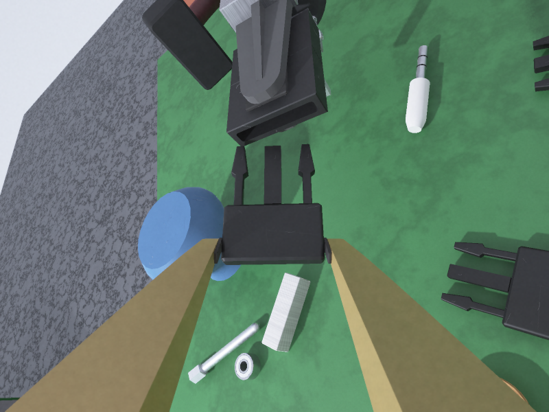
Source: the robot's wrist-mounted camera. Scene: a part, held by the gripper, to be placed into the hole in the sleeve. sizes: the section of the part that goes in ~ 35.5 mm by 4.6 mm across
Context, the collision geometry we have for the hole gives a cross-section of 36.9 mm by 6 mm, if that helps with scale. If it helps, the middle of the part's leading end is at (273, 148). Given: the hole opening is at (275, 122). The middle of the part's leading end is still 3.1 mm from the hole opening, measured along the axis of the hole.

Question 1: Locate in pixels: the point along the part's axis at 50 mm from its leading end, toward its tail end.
(272, 258)
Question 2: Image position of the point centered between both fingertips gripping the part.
(272, 242)
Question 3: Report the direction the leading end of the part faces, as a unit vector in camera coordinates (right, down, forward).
[0.00, -0.91, 0.41]
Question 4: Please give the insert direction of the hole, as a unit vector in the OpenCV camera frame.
[0.00, -0.85, 0.52]
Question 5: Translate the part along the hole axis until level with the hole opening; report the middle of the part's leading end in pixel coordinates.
(273, 142)
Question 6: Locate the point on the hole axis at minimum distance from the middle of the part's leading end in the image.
(275, 128)
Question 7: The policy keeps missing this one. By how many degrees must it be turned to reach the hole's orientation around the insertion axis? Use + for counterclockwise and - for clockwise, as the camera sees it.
27°
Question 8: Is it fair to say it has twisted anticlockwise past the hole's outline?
No
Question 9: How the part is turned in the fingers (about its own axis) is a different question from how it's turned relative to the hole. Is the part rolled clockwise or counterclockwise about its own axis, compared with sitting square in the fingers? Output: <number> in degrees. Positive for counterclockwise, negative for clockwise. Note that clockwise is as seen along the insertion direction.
3
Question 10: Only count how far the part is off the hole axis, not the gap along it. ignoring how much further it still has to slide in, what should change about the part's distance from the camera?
make it closer
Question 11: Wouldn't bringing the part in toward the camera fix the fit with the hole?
Yes
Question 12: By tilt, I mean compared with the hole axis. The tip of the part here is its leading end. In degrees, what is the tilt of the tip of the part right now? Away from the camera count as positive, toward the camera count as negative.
-8°
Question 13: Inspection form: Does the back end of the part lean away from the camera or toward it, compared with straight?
The back end leans 8° away from the camera.
